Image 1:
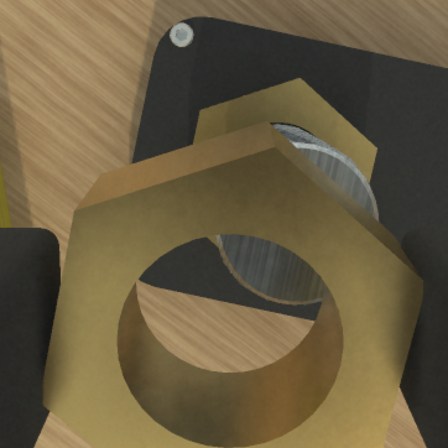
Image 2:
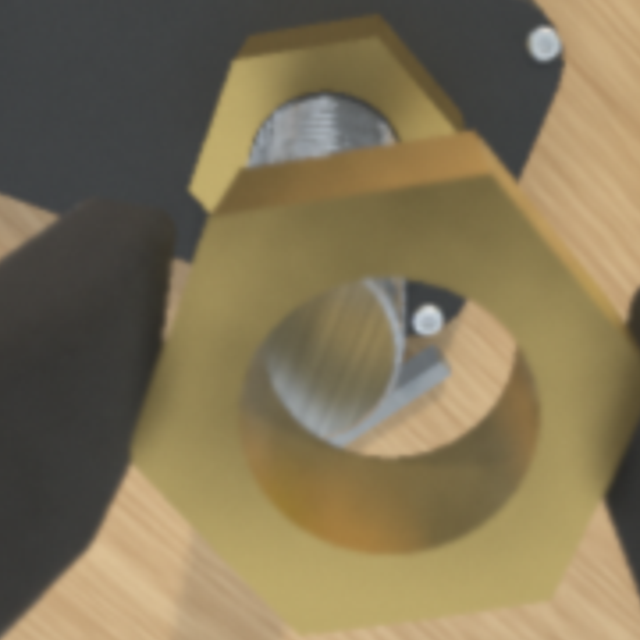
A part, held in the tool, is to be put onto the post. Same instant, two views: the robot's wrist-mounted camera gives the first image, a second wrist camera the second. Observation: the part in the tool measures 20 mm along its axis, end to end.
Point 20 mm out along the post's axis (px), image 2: x=275, y=445
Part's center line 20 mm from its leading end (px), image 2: x=389, y=421
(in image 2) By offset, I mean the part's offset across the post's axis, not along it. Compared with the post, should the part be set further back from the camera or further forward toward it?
Further back
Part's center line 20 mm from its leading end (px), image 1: x=230, y=342
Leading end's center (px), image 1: x=230, y=284
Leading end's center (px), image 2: x=389, y=341
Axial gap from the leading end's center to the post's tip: 0.85 cm
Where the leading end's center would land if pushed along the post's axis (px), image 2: x=389, y=306
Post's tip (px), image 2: x=293, y=350
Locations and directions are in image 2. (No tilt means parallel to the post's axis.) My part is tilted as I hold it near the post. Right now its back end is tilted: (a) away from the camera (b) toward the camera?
b
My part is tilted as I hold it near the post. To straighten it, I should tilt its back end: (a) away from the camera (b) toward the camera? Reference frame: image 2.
a
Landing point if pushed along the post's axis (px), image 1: x=230, y=271
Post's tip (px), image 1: x=297, y=225
